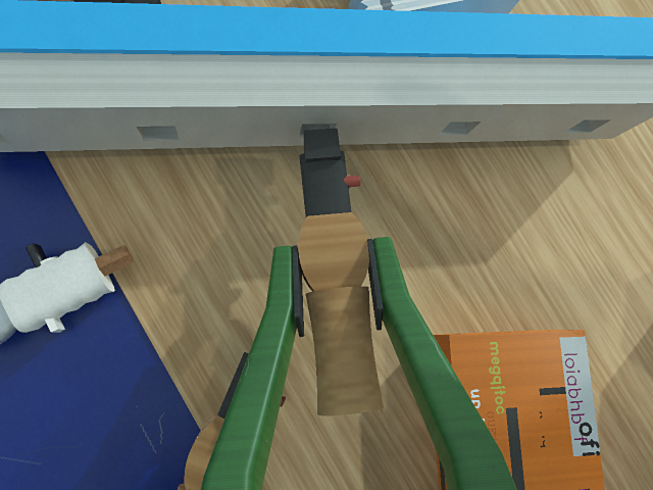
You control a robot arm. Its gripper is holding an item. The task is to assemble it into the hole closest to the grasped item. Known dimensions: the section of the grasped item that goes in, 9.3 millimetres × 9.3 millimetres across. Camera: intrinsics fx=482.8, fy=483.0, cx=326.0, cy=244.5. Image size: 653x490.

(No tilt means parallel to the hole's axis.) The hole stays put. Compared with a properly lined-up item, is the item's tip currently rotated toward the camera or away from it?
The tip is rotated 2° away from the camera.
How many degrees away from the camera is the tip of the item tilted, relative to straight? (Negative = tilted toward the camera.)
2°
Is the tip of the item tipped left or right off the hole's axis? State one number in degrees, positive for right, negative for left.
-1
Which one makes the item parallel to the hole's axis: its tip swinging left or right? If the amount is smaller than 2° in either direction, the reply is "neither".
neither
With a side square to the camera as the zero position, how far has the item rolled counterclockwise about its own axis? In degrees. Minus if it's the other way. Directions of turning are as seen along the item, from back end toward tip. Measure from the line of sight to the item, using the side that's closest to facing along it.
-5
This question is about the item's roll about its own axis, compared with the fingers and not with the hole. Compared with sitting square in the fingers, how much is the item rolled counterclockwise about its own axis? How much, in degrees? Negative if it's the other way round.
-5
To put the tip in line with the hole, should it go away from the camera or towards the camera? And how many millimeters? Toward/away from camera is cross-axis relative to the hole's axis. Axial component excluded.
4 mm away
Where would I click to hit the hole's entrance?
(317, 131)
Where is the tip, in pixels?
(319, 136)
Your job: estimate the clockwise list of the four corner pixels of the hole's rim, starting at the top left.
(302, 124), (336, 123), (330, 137), (298, 137)
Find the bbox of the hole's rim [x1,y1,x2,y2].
[298, 123, 336, 137]
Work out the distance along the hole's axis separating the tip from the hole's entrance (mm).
3
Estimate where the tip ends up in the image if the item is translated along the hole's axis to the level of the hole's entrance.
(318, 125)
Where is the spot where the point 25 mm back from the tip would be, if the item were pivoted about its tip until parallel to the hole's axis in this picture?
(327, 223)
